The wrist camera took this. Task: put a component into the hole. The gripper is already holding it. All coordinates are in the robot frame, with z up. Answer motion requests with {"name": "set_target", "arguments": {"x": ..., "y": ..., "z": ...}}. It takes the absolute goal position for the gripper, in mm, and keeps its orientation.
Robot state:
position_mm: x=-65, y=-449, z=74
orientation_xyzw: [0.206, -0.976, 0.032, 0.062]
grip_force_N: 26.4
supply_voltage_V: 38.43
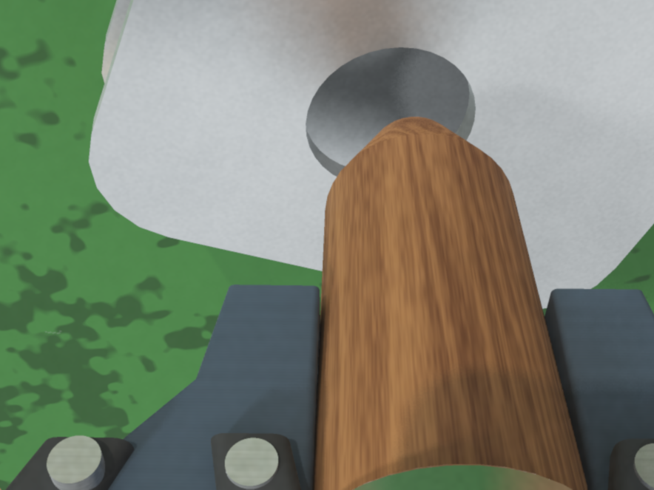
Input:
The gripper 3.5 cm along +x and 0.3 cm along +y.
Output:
{"name": "set_target", "arguments": {"x": -30, "y": -446, "z": 74}}

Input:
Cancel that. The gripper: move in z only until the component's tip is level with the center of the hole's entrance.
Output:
{"name": "set_target", "arguments": {"x": -65, "y": -449, "z": 64}}
